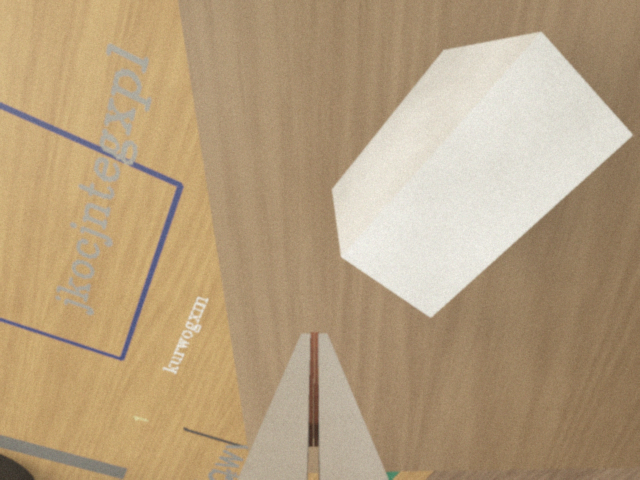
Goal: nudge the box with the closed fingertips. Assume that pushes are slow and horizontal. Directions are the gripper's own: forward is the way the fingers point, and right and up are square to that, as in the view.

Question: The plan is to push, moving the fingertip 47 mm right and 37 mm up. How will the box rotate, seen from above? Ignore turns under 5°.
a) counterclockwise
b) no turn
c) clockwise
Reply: a

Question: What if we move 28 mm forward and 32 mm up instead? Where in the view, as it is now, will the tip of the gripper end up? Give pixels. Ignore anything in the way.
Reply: [315, 241]

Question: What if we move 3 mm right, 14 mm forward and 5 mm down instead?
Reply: [321, 328]

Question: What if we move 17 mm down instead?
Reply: [313, 372]

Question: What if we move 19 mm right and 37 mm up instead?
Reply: [367, 261]

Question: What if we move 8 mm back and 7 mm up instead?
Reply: [314, 342]

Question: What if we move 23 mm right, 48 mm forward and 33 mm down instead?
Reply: [355, 328]

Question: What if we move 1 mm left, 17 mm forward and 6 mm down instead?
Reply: [312, 326]

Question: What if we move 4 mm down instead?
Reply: [314, 349]
